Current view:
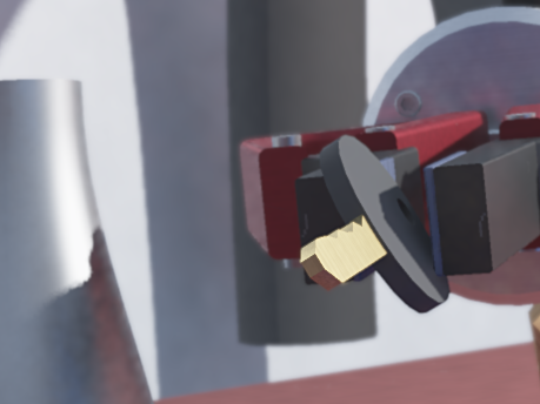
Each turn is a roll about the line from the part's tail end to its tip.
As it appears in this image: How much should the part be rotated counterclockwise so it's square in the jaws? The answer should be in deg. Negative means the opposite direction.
-27
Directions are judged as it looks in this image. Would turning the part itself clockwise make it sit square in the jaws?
Yes
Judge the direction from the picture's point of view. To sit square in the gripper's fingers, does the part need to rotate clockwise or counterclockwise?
Clockwise
